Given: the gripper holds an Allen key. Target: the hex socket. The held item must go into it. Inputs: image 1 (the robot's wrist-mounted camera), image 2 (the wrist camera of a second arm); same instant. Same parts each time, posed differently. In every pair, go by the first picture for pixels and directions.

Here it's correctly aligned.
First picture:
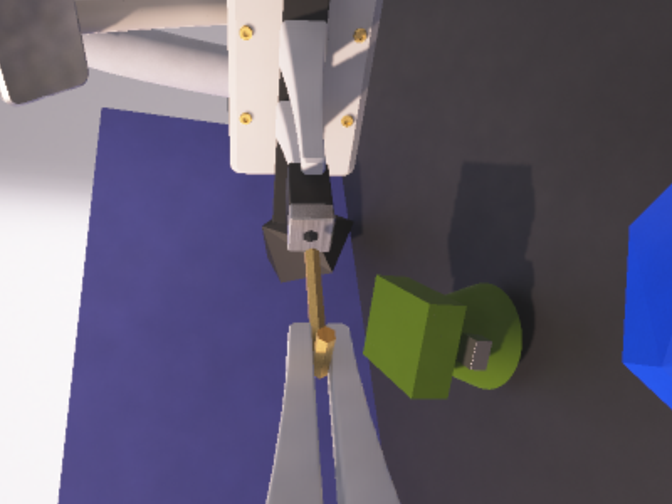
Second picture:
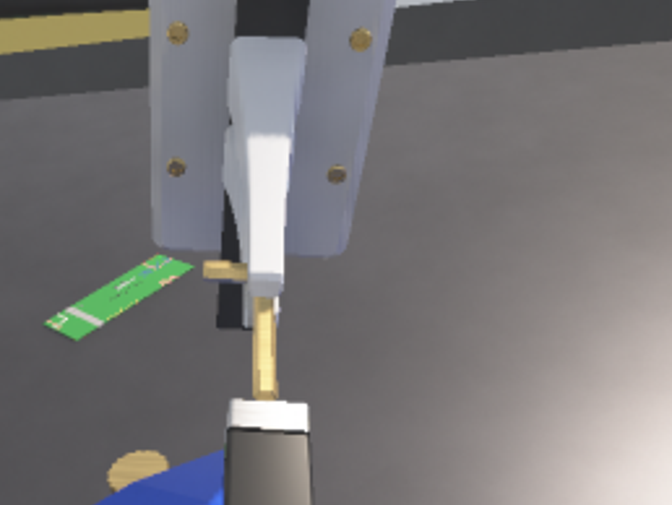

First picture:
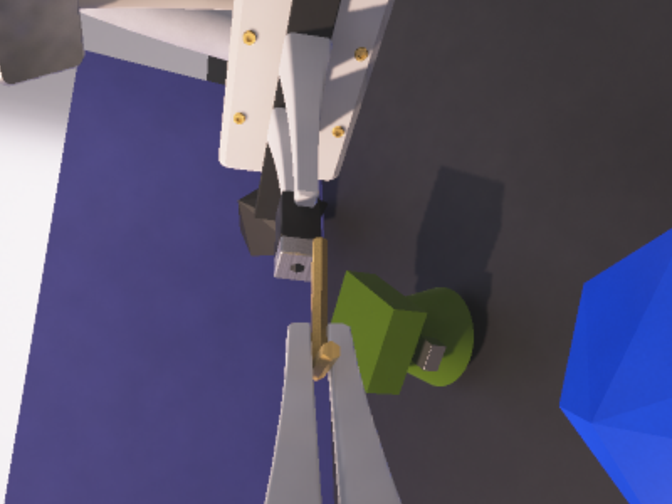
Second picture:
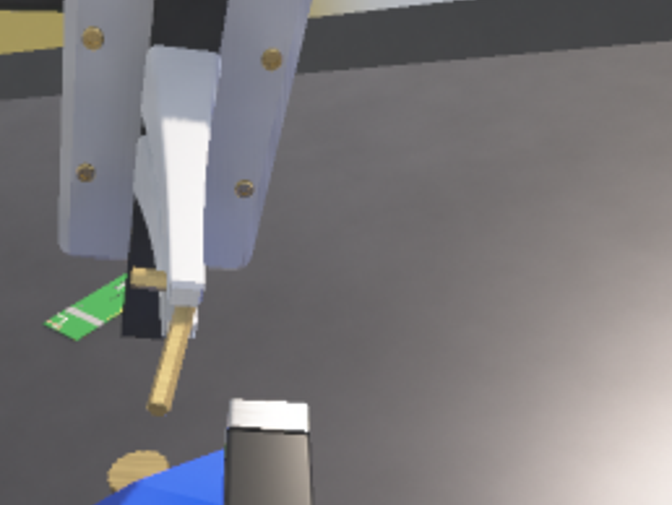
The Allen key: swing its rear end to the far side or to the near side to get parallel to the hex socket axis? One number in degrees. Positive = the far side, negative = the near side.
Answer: -6

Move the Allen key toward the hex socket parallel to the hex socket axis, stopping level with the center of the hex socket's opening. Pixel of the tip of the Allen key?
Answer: (319, 228)

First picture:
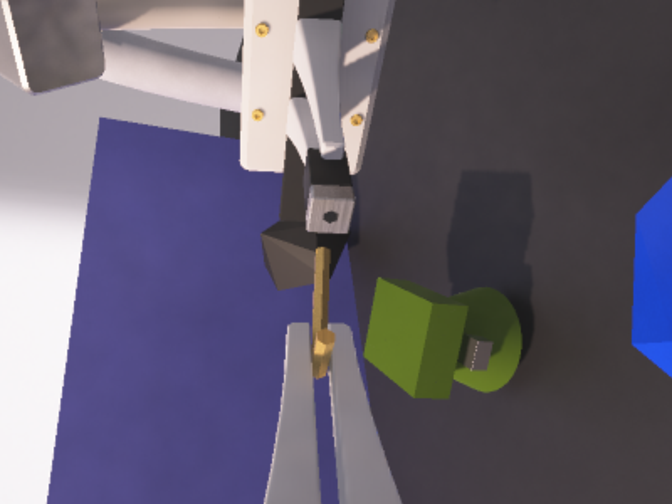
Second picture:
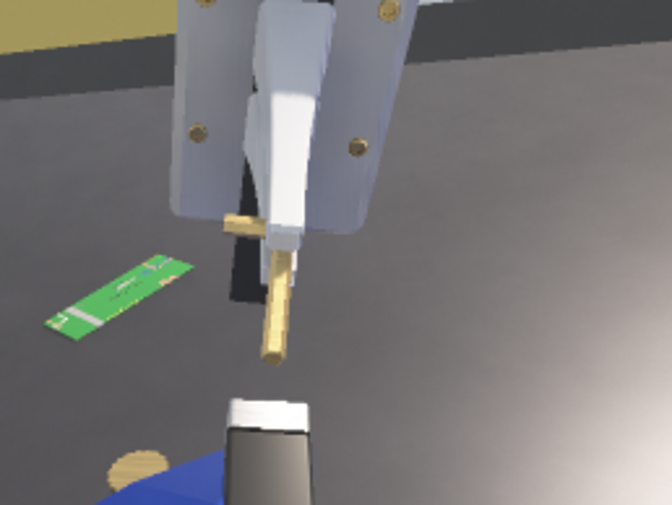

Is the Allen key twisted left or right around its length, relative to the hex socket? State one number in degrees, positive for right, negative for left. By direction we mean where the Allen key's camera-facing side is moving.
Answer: 0

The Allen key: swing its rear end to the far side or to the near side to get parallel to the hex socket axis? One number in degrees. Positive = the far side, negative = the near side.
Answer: -3

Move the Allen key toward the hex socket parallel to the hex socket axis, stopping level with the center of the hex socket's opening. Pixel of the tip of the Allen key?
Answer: (319, 219)

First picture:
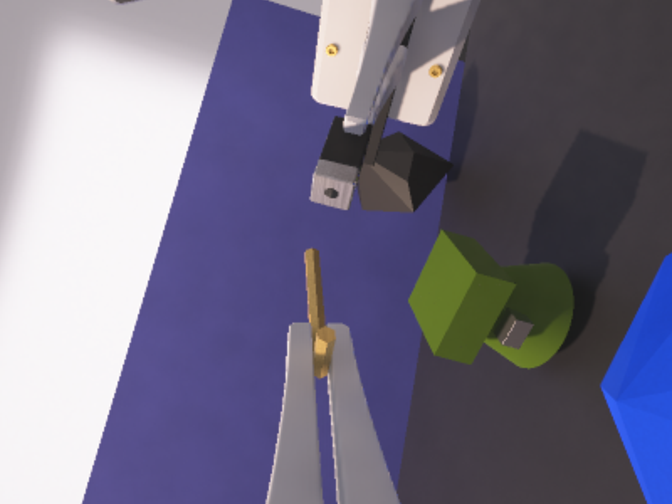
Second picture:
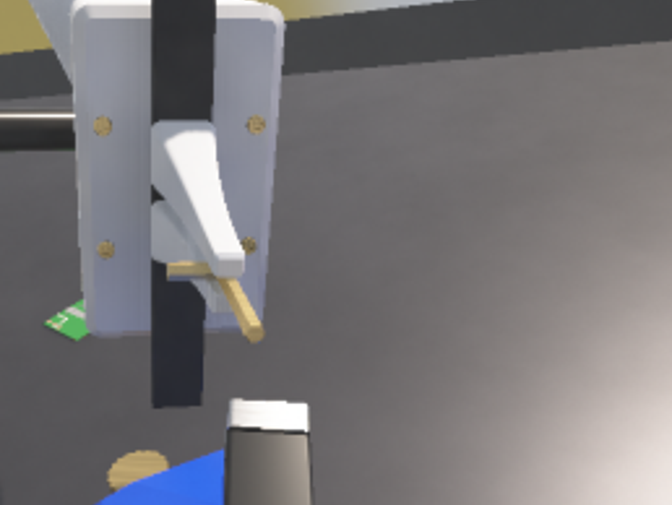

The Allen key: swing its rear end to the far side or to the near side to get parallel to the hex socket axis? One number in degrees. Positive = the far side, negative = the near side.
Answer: 13

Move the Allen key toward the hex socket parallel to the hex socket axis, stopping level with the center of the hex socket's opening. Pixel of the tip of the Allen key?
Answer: (332, 189)

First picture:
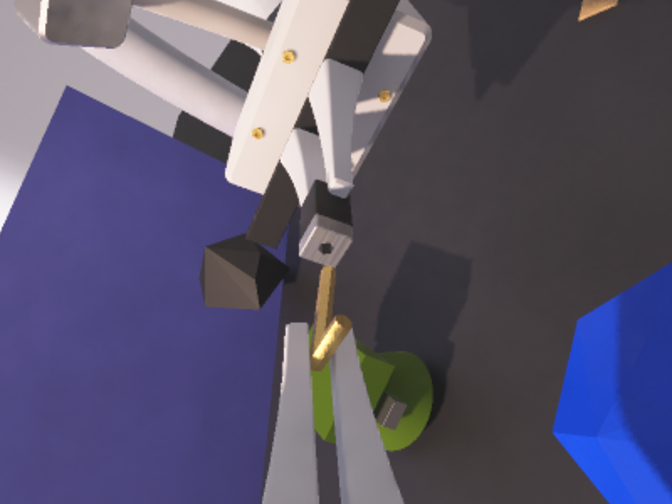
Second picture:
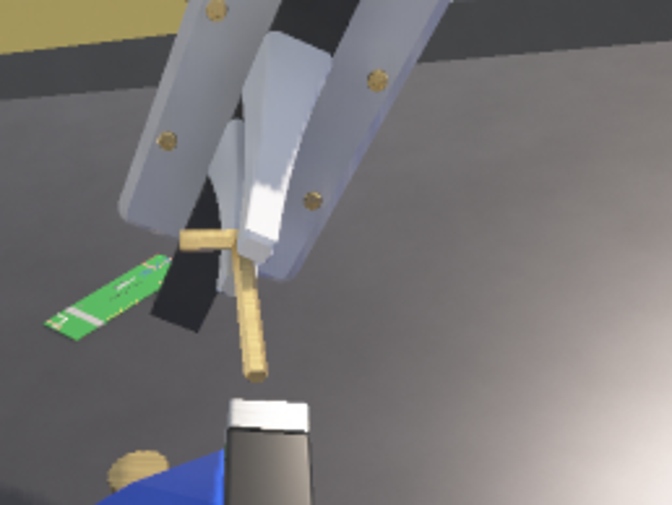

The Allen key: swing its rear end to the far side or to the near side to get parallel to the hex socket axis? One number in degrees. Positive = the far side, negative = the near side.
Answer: 9

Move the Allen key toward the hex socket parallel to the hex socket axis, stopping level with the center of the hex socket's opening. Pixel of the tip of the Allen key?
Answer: (327, 244)
